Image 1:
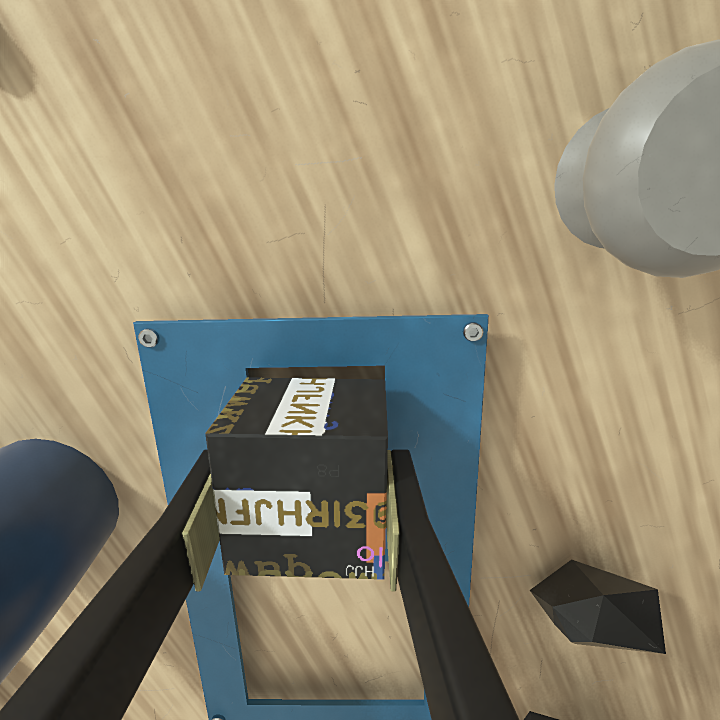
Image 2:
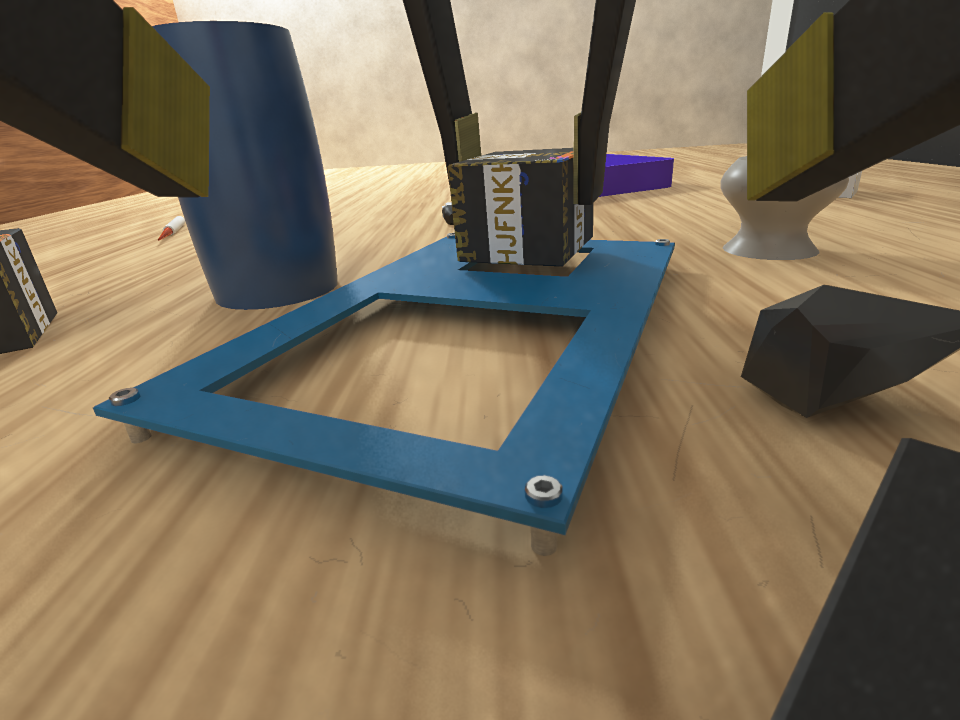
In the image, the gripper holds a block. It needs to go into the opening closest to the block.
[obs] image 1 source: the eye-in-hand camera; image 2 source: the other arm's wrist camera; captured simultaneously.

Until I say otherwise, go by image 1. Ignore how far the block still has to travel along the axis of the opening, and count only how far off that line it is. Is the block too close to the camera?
No.
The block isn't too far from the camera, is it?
Yes, it is.
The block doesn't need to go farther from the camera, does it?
No, it doesn't.
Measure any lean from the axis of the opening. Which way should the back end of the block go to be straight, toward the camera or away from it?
Toward the camera, by 2°.
